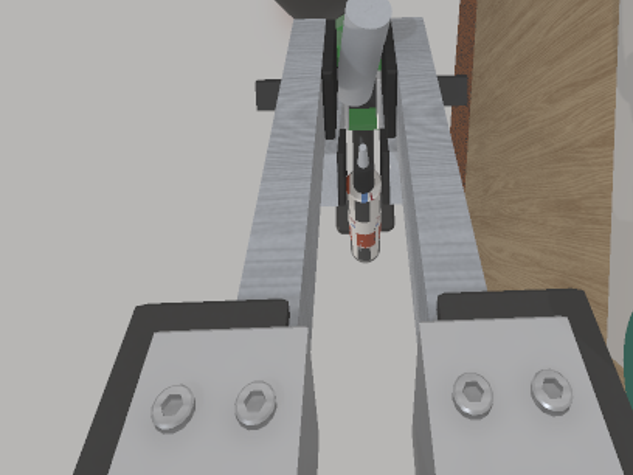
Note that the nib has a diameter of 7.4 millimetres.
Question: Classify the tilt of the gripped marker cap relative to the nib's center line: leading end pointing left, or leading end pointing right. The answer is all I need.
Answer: Left

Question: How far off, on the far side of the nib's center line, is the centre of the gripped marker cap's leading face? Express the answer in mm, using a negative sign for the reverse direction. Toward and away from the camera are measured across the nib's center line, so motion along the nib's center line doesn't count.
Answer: 1.5

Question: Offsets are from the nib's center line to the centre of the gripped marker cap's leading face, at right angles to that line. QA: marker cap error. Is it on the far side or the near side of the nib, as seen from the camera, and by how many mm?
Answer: Far side, 1.5 mm

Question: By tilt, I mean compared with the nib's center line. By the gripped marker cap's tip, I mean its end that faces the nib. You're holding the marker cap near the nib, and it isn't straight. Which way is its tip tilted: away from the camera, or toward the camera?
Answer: away

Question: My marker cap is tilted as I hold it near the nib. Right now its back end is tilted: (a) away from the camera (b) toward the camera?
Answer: b

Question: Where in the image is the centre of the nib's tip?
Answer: (362, 147)

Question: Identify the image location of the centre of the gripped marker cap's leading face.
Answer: (353, 90)

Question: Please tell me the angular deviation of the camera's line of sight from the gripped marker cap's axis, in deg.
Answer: 28

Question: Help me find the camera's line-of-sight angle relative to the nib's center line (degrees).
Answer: 26

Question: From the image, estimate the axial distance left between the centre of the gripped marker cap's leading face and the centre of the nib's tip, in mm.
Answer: 30.4

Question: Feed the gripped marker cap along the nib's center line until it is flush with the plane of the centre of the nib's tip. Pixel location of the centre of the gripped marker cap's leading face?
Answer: (356, 143)

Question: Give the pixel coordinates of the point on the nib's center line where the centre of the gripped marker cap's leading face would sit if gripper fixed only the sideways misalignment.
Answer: (361, 94)

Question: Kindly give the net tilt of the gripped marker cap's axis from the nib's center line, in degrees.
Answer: 8
